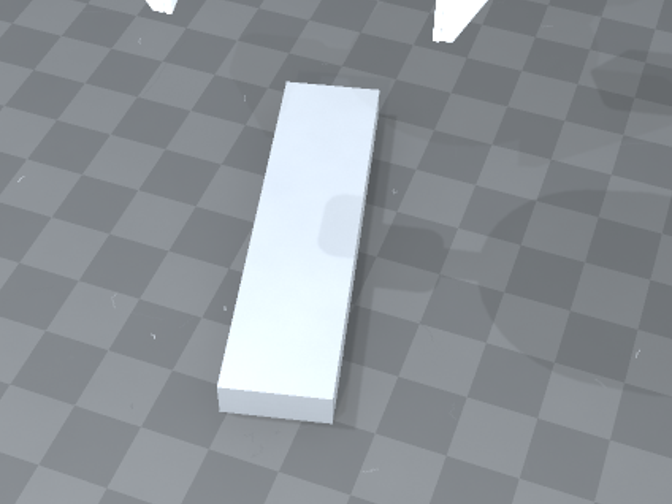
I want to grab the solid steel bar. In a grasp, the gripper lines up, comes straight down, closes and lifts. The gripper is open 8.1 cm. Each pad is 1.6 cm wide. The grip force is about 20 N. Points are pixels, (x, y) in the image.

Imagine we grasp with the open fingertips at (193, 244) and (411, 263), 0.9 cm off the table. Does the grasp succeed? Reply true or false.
true
